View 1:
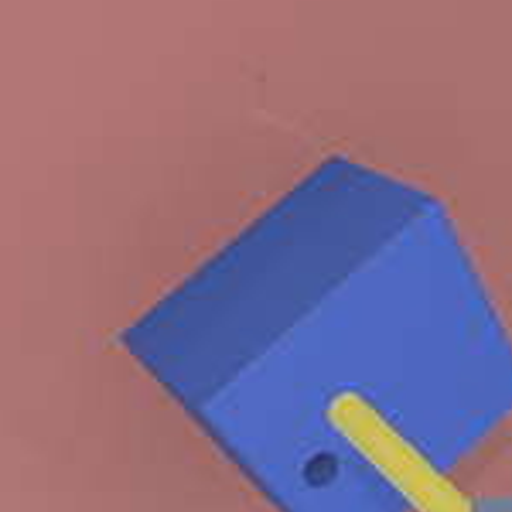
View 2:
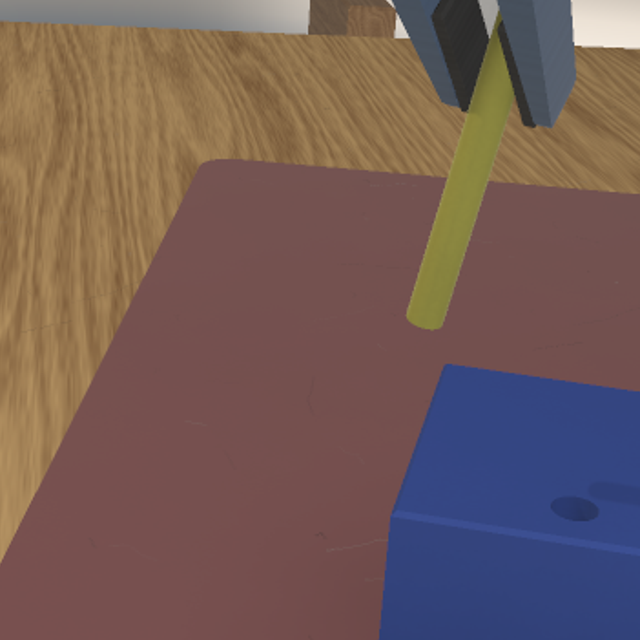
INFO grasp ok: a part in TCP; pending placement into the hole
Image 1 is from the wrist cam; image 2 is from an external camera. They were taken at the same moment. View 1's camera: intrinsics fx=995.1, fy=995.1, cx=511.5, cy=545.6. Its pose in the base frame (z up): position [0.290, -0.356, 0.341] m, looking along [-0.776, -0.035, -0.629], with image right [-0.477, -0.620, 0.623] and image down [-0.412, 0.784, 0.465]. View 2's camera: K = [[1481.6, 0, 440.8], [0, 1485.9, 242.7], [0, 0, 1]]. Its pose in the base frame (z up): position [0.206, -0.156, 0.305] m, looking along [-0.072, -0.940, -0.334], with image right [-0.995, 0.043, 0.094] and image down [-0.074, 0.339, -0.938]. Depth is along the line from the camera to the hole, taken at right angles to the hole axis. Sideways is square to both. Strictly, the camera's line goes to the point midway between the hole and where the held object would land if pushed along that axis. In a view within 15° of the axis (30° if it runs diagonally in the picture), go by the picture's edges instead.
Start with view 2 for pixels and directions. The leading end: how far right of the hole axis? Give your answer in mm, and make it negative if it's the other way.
-25.8
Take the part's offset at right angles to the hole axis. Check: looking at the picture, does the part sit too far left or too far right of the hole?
Too far left
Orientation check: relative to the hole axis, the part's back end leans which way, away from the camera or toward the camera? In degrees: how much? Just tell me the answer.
Toward, 4 deg
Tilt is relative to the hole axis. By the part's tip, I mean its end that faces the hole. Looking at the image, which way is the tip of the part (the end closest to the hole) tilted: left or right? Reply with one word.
left
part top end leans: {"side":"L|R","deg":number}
{"side":"R","deg":11}
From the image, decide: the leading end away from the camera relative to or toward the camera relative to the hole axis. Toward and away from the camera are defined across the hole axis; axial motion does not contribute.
Away
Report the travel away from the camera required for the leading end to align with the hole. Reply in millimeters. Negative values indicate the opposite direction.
-7.0
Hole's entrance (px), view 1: (321, 470)
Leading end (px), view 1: (344, 408)
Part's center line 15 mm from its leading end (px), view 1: (400, 463)
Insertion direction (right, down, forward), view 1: [-0.62, -0.46, 0.63]
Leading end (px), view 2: (424, 319)
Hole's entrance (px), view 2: (575, 508)
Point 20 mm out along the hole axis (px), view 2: (592, 387)
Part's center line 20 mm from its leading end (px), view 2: (460, 201)
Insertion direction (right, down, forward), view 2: [-0.09, 0.94, 0.33]
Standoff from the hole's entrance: 24.5 mm
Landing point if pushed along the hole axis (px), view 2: (410, 465)
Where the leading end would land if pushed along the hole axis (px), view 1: (269, 353)
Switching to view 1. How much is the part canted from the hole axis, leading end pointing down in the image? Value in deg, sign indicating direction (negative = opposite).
-6
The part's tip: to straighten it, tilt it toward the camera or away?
Away, by 10°.
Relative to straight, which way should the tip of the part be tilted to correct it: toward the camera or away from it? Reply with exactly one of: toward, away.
away
